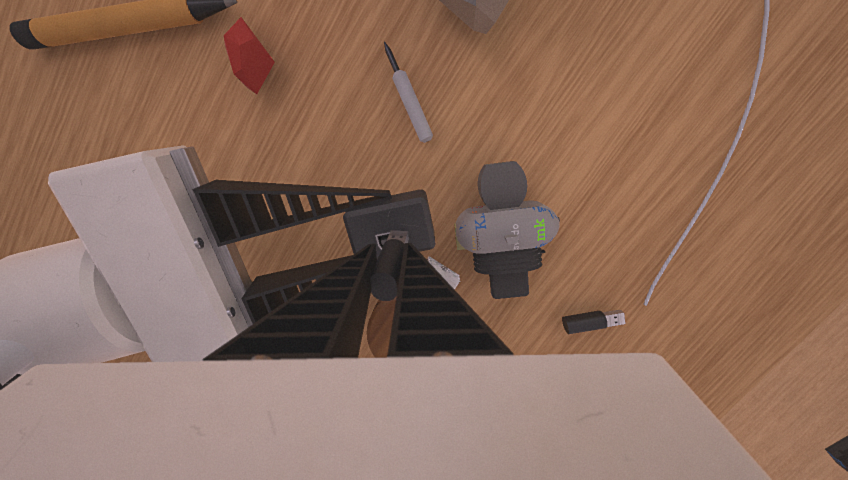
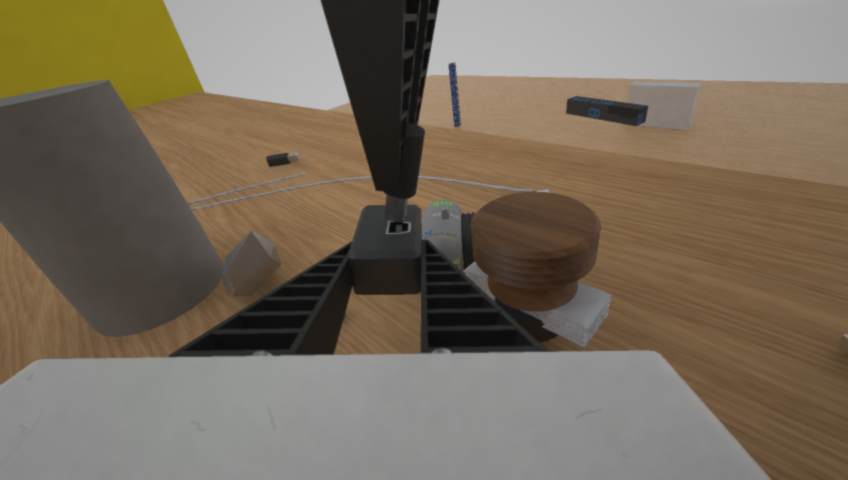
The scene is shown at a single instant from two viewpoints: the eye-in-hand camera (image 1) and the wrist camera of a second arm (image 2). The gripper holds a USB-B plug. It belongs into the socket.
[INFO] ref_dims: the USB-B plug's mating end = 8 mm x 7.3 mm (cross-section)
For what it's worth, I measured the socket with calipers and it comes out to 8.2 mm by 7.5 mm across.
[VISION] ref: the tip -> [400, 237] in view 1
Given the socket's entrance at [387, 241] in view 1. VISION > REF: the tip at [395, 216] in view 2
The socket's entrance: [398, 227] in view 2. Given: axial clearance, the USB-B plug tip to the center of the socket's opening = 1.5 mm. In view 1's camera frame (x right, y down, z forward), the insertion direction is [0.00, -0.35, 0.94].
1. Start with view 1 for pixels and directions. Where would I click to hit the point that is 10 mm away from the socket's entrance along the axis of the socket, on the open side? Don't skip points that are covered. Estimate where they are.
[385, 250]

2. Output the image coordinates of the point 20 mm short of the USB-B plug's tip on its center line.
[391, 262]

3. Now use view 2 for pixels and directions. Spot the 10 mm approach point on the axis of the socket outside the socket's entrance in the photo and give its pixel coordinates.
[397, 203]

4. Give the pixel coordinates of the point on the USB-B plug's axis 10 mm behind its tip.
[398, 195]

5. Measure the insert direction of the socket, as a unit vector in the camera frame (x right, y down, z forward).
[0.01, 0.84, 0.54]

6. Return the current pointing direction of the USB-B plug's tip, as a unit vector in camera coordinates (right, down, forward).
[-0.14, 0.75, 0.65]

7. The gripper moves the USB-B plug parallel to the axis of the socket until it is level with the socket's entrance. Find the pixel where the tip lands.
[395, 219]

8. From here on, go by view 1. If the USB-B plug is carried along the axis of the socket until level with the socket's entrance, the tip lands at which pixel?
[400, 236]

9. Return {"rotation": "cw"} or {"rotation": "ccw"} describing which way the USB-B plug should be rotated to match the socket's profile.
{"rotation": "ccw"}

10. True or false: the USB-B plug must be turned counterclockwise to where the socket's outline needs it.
True

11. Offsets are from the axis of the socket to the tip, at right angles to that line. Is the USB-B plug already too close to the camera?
Yes

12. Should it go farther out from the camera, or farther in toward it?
Farther out from the camera, 4.1 mm.

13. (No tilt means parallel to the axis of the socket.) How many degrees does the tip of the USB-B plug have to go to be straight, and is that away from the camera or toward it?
12°, away from the camera

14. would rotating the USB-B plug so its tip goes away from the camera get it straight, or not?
yes

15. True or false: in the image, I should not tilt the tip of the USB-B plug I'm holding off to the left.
False

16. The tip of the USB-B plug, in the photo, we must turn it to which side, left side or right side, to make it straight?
left
